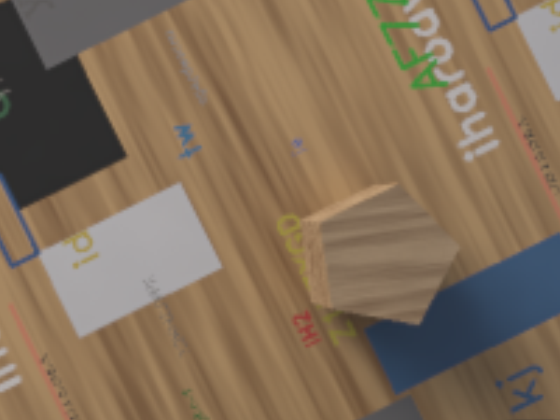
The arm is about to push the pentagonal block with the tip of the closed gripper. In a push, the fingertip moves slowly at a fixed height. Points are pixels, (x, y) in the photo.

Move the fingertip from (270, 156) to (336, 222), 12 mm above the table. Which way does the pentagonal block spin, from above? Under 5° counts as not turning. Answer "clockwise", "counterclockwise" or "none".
none
